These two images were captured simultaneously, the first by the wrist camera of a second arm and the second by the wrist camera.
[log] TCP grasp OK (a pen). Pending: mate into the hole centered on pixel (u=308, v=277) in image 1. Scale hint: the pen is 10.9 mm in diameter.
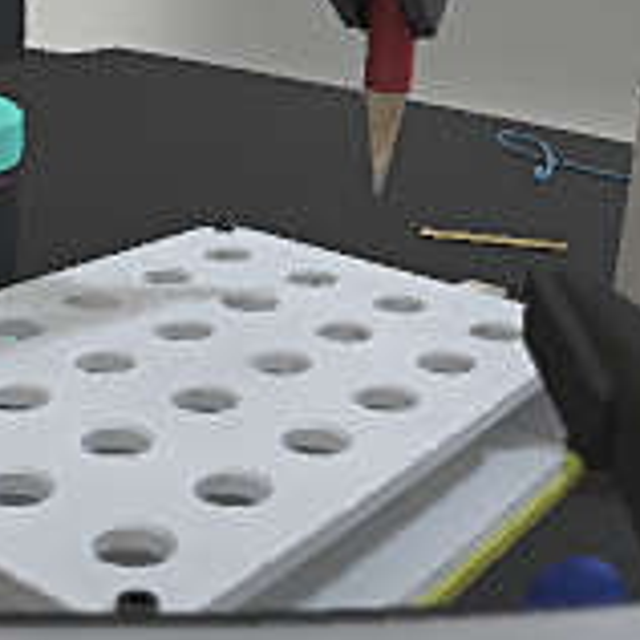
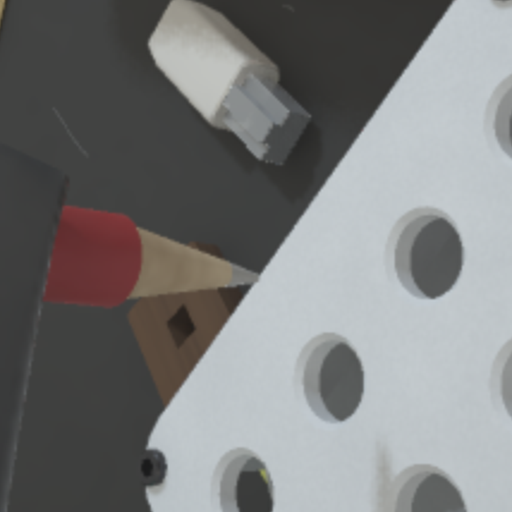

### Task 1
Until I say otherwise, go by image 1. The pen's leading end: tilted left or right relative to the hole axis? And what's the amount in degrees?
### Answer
0°

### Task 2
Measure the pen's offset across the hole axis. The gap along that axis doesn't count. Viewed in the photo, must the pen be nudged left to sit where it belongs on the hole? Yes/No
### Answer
Yes

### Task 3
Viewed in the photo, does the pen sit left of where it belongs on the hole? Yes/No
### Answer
No

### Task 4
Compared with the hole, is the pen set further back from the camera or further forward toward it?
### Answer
Further forward

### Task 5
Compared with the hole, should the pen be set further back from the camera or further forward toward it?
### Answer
Further back

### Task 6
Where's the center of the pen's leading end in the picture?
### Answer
(377, 193)

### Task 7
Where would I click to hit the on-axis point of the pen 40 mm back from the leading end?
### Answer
(393, 19)

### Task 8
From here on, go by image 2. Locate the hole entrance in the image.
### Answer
(328, 381)

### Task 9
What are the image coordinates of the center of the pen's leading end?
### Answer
(256, 278)

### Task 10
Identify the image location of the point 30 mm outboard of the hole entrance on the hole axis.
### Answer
(173, 373)

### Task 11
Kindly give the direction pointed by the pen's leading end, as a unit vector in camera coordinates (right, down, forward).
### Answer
[0.73, 0.20, 0.66]

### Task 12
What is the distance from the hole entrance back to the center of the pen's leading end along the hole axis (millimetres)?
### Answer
22.8 mm

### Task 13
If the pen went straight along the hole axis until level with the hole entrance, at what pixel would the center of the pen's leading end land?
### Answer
(368, 292)

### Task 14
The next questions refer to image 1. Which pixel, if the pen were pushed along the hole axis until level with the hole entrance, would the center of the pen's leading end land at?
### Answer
(367, 288)
